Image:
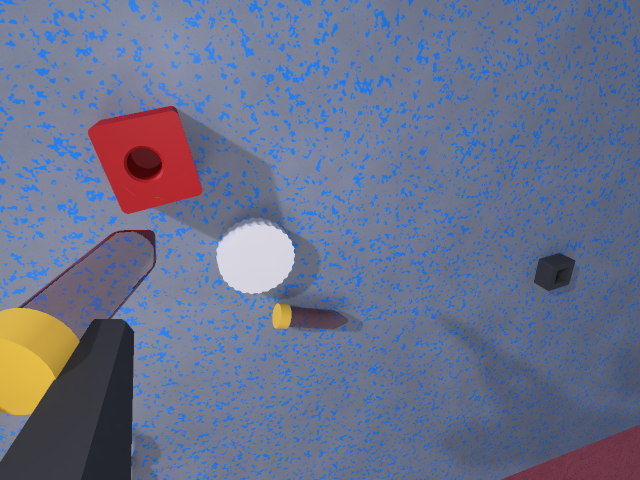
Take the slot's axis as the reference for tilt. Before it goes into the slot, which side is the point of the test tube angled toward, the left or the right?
It's angled toward the right.
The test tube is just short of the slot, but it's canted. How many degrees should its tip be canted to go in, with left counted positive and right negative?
+21°
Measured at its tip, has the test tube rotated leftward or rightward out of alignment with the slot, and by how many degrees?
Rightward, 21°
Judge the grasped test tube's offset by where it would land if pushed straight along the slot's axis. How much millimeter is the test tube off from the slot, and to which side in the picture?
3.8 mm to the right
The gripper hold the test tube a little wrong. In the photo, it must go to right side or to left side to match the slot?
Left side
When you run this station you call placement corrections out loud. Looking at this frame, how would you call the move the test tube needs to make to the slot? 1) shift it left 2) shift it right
1
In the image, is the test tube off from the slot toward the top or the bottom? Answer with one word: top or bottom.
bottom
